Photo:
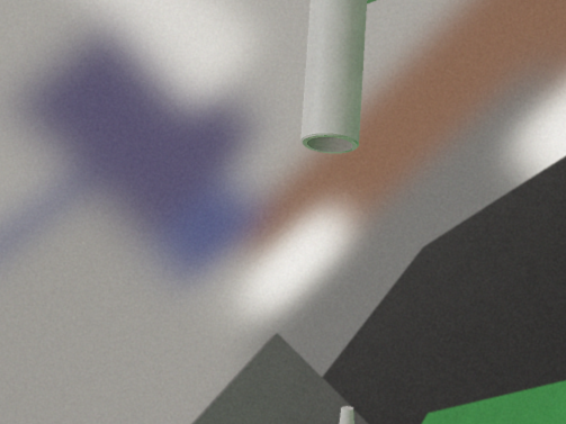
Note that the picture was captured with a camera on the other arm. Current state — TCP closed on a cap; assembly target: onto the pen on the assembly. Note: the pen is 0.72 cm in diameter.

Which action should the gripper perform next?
Tilt the cap's rear end 2 deg left and 9 deg to the near side, pivoting on its leading end. Move the cap 0.0043 m right and 0.0092 m to the near side. Then guide it straight on.
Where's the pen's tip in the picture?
[347, 408]
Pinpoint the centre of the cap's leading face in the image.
[329, 144]
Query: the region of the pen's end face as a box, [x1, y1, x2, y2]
[341, 406, 353, 410]
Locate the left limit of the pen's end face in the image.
[341, 408]
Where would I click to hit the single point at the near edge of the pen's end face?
[347, 410]
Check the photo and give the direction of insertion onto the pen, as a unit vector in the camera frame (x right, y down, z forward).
[-0.02, 1.00, 0.06]
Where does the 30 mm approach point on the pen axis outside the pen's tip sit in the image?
[351, 239]
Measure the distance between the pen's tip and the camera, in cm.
9.9 cm
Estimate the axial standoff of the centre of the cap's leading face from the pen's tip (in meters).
0.0478 m
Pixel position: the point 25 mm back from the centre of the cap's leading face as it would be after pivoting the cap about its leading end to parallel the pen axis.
[332, 10]
